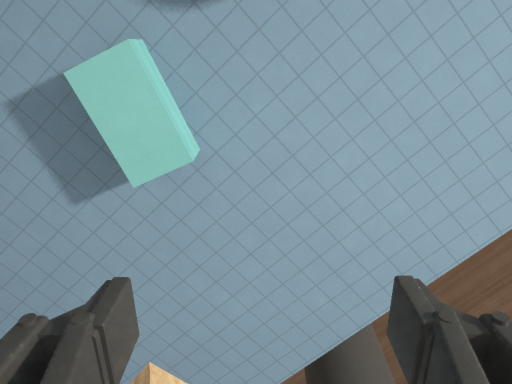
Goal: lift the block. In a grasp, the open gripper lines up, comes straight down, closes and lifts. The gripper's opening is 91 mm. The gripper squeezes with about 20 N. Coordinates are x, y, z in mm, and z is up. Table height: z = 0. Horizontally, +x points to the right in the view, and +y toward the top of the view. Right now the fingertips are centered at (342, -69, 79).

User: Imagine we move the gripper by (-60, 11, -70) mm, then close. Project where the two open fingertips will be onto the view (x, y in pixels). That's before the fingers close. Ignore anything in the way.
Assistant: (58, 201) and (232, 200)

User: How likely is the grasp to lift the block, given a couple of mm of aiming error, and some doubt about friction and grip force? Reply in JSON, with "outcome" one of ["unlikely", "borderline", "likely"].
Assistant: {"outcome": "unlikely"}

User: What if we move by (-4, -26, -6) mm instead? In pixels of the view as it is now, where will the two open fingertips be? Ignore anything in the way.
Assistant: (138, 350) and (366, 349)

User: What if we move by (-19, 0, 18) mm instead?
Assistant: (58, 344) and (347, 343)

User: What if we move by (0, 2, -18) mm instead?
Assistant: (148, 274) and (376, 273)
